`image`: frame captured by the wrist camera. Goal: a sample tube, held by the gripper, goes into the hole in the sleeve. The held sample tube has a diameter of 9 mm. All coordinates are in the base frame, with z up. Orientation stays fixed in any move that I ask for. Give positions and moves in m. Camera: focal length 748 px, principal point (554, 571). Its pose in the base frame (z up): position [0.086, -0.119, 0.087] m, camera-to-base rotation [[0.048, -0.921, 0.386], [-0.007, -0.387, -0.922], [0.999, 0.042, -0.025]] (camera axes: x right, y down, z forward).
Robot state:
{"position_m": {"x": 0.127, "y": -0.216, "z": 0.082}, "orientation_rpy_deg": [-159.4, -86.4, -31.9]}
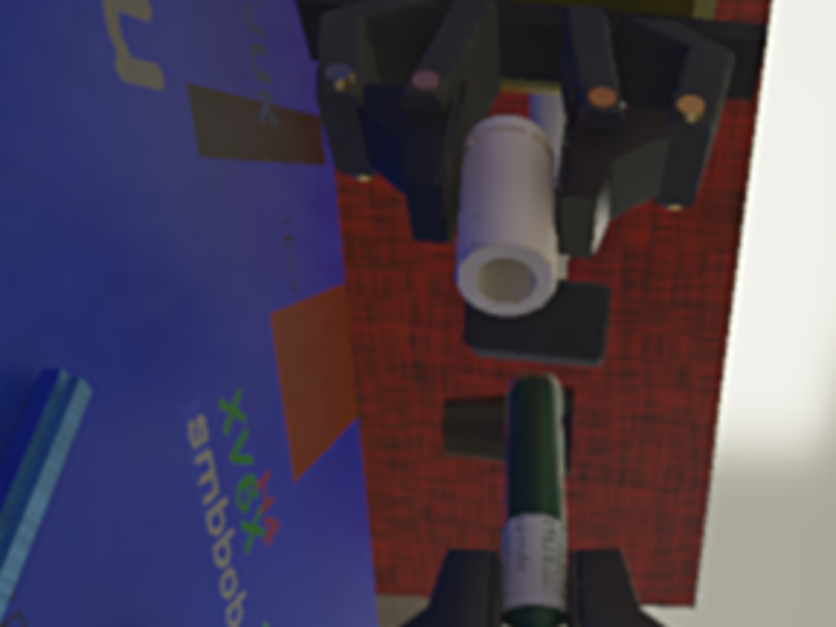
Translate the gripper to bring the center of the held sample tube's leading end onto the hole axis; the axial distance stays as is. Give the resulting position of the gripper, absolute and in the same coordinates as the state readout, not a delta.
{"x": 0.127, "y": -0.214, "z": 0.077}
